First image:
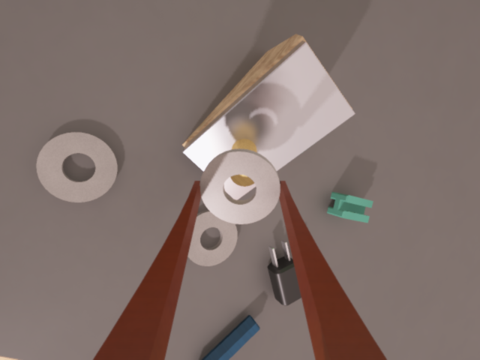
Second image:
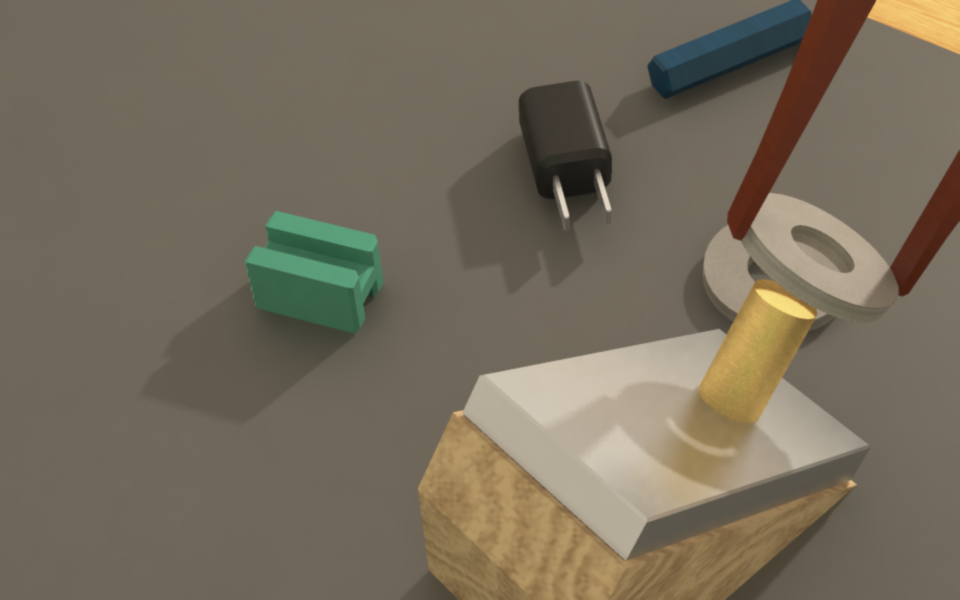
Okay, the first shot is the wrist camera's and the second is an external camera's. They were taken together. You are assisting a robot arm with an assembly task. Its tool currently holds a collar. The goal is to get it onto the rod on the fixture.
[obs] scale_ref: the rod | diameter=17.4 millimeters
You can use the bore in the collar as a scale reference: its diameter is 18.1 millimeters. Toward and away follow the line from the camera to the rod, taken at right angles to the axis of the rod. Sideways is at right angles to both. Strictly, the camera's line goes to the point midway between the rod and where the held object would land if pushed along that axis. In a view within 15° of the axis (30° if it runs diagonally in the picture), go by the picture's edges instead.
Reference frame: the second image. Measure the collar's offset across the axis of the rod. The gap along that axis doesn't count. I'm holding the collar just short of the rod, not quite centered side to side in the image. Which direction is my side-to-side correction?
Leftward.
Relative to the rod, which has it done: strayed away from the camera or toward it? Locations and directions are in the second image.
away
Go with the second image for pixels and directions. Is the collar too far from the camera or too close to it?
Too far from the camera, by 2.8 mm.
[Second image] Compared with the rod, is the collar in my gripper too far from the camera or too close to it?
It's too far from the camera.
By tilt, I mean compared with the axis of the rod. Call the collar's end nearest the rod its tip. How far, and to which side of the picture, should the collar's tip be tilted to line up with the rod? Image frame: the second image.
6.1° to the right
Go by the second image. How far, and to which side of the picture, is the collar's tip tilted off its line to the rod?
6.1° to the left
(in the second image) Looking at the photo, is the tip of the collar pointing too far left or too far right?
It's pointing too far left.
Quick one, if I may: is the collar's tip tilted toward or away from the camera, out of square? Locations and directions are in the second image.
Away
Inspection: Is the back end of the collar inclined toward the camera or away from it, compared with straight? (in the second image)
The back end is inclined 4.5° toward the camera.
